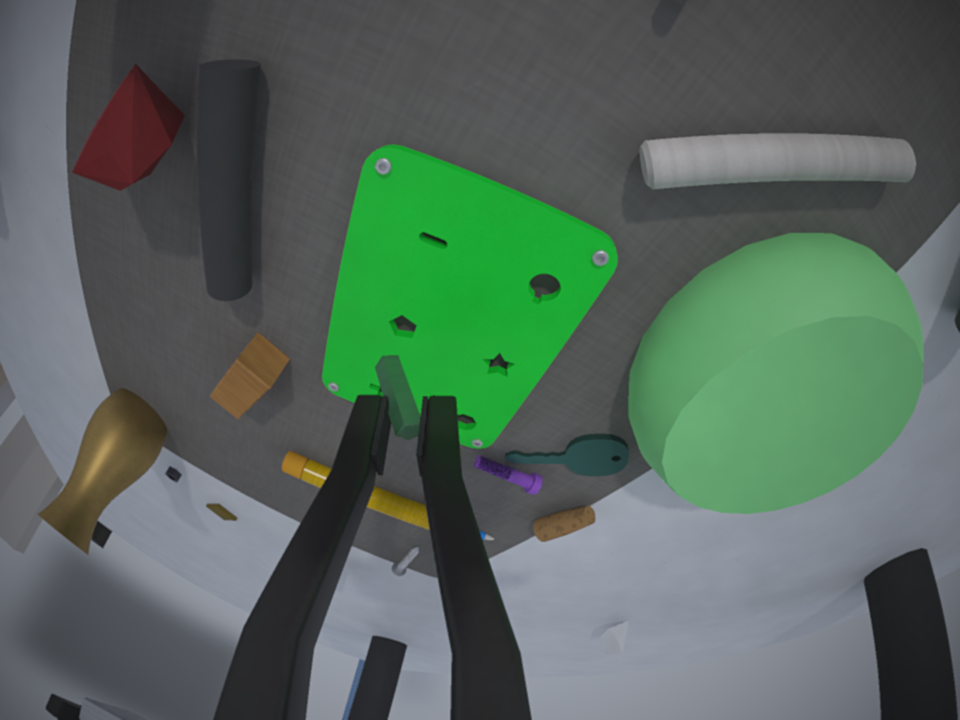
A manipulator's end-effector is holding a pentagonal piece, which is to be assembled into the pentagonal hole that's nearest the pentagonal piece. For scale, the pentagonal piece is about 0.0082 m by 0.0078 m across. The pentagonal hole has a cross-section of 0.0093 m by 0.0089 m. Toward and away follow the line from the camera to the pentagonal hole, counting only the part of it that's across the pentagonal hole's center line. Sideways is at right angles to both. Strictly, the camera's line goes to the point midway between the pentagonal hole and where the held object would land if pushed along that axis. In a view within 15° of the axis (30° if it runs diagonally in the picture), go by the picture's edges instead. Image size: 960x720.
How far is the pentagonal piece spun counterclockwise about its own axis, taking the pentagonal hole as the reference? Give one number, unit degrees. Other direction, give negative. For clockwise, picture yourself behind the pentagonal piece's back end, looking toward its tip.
21
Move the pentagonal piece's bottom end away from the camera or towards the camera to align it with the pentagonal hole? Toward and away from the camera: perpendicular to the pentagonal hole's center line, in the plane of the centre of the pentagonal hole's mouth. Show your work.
Tip at (387, 362), pentagonal hole at (402, 327)
Gap along the axis ≈ 11.2 mm
Pushed straight in, it lands at (398, 339)
Its miss has a component of 12.6 px away from the camera
Scale that way ≈ 2.29 px/mm
Offset = 12.6 / 2.29 = 5.5 mm
Final answer: towards
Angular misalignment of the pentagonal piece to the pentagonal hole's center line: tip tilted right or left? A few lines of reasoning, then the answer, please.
Tip at (387, 362)
20 mm back along its center line: (404, 412)
If it were straight, that would be at (365, 411)
The difference has a component of 36.0 px right
At about 3.66 px/mm, that's 36.0 / 3.66 = 9.8 mm
Its back end leans asin(9.8 / 20) = 29° that way, so its tip points left
Final answer: left
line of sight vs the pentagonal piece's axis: 46°
